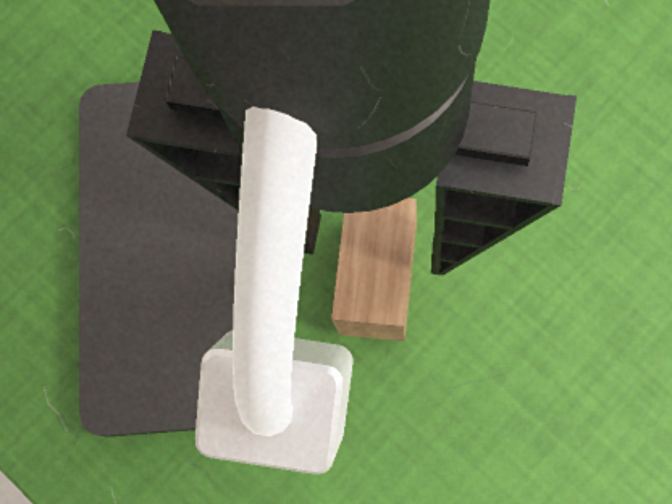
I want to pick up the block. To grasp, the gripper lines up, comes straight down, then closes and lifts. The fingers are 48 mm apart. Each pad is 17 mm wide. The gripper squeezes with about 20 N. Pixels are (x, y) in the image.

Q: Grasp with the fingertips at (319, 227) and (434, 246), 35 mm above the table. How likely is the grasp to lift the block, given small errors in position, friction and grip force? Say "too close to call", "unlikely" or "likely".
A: too close to call
